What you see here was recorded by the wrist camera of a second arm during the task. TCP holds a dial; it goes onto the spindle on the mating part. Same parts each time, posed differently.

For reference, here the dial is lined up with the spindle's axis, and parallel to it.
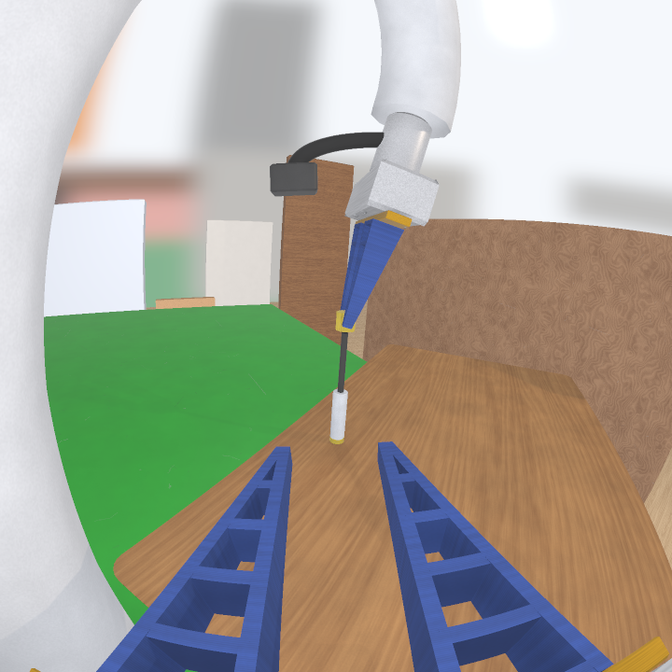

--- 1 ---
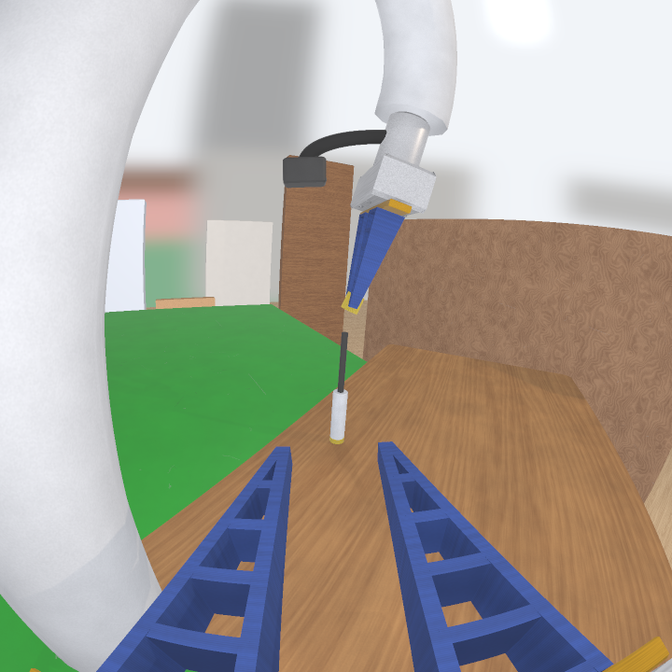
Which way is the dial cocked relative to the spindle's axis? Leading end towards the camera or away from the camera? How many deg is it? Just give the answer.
towards, 4.7°
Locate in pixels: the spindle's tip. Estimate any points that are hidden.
[344, 332]
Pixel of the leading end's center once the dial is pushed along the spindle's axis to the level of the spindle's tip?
[347, 326]

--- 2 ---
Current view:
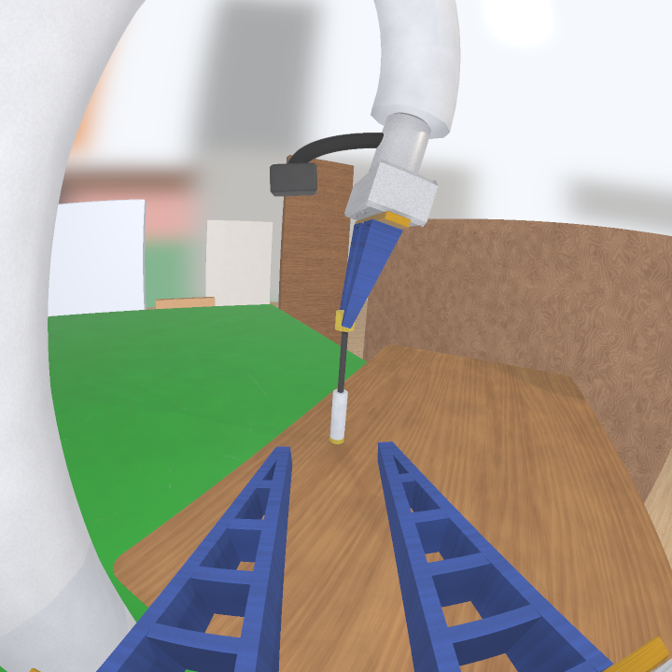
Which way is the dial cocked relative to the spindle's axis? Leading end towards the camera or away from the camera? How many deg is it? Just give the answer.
towards, 0.7°
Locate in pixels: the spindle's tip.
[344, 332]
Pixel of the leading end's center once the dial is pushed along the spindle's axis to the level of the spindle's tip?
[344, 332]

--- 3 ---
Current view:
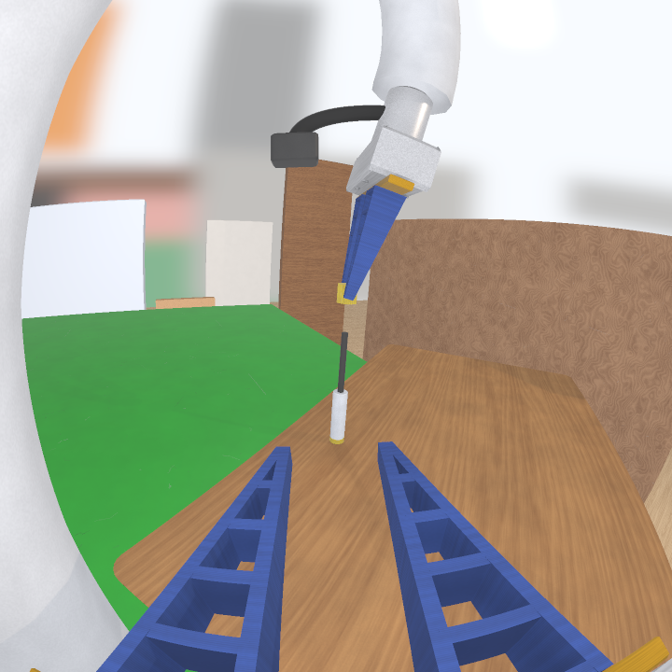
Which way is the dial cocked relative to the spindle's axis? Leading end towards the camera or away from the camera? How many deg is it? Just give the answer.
0.0°
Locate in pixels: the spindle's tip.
[344, 332]
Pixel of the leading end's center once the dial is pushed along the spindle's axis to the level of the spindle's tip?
[344, 333]

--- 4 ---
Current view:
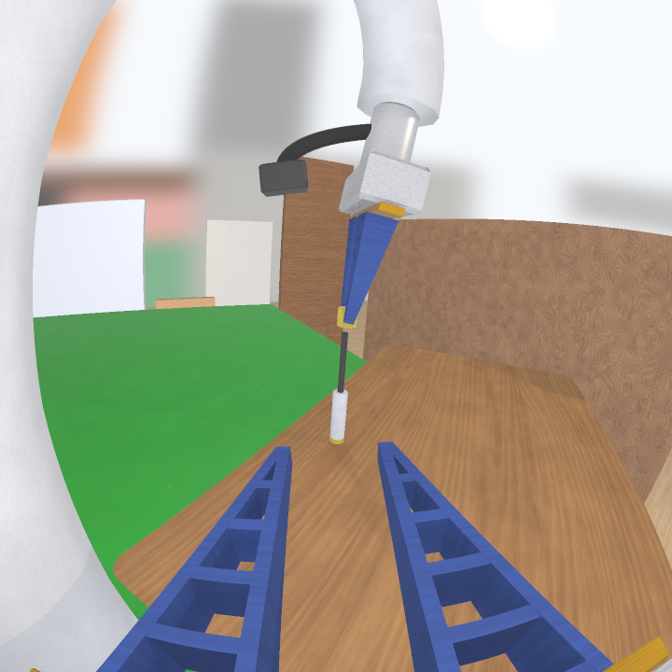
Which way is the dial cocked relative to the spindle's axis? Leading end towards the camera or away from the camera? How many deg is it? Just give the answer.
0.0°
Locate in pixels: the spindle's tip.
[344, 332]
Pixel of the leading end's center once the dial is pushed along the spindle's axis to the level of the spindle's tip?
[346, 333]
